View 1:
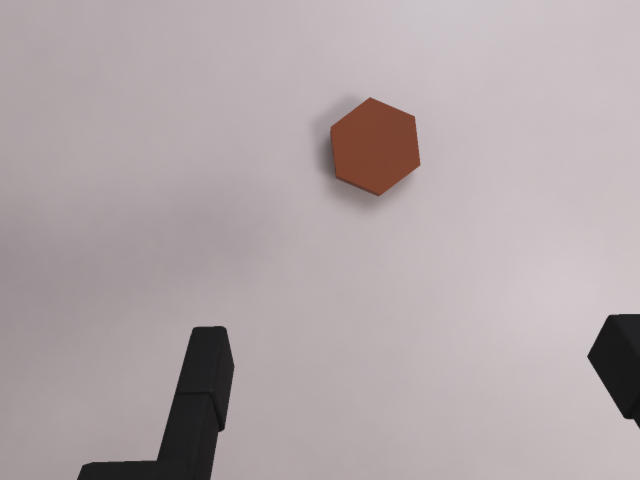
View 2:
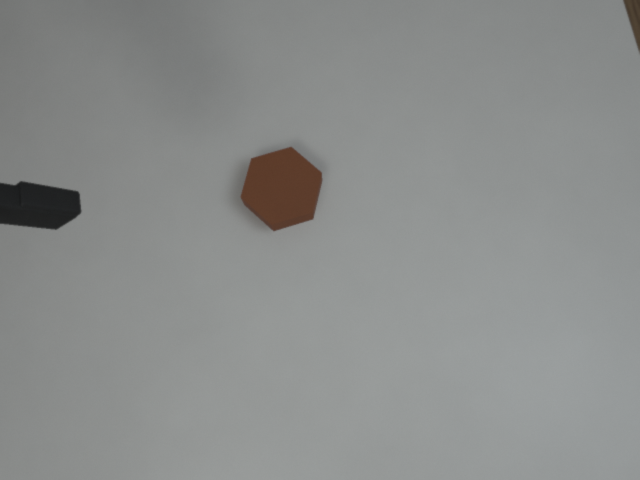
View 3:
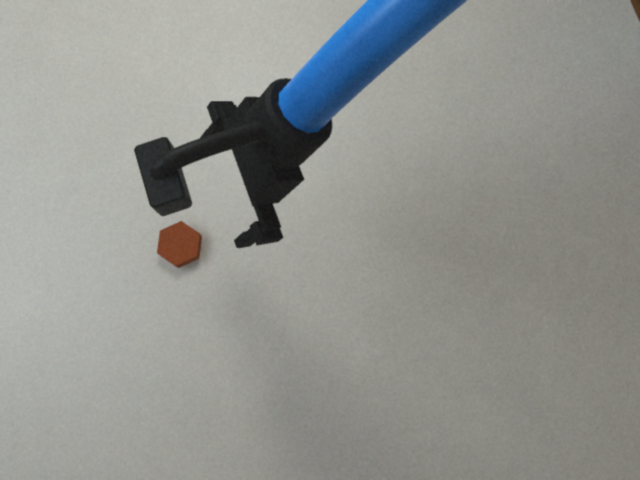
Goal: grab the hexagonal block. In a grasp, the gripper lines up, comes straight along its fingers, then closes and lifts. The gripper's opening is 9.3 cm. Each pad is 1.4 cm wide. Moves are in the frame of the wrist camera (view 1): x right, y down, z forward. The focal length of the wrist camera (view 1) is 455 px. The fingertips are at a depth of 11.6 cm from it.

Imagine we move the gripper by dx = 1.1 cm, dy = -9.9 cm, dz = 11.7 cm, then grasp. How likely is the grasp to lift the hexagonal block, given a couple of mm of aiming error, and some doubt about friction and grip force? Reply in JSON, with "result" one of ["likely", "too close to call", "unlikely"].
{"result": "unlikely"}

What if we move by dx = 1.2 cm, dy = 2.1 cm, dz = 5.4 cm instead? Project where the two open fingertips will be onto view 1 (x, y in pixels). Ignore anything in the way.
(291, 369) and (539, 362)
